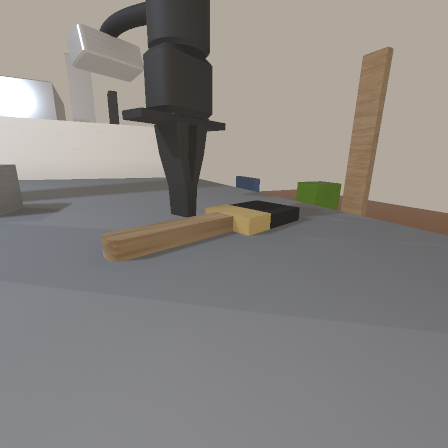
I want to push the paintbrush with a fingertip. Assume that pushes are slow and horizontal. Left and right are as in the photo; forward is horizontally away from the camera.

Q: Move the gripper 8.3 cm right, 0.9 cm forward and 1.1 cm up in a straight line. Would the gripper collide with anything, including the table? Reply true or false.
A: true
